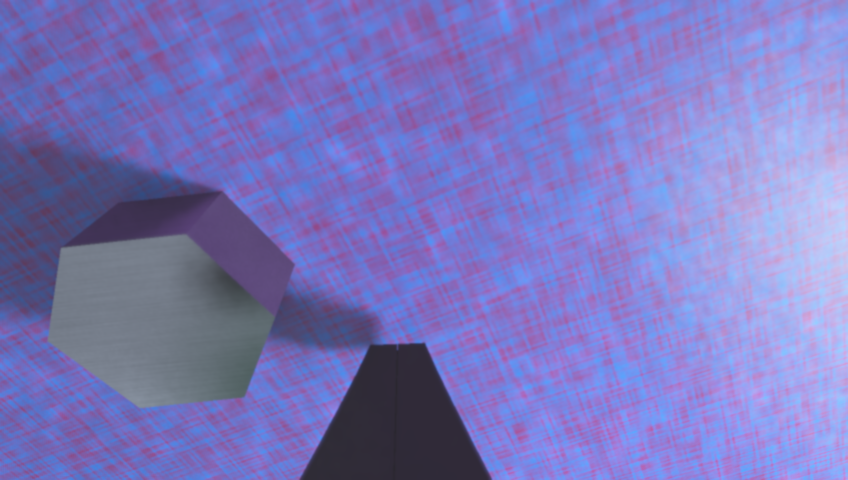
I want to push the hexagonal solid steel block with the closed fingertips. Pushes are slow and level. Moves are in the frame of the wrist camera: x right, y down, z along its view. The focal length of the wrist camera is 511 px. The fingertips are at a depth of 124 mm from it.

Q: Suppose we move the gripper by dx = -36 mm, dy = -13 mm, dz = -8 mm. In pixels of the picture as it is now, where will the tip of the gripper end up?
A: [236, 307]

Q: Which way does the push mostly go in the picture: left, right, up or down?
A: left

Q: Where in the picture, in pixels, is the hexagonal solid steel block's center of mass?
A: [181, 299]

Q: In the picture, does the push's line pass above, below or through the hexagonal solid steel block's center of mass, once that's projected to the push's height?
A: Through it

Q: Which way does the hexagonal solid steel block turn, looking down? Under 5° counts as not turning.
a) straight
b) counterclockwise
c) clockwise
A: a
